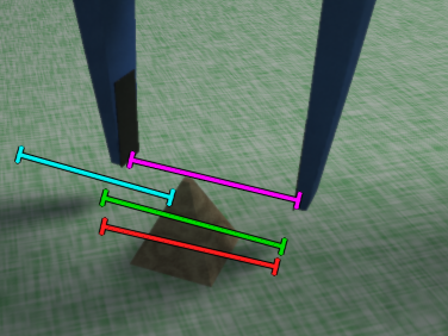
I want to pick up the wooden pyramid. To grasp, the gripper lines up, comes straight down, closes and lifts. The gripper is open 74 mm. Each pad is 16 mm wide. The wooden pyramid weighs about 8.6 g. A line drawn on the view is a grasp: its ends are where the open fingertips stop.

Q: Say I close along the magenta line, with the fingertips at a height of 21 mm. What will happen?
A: The fingers miss it, and close on air.
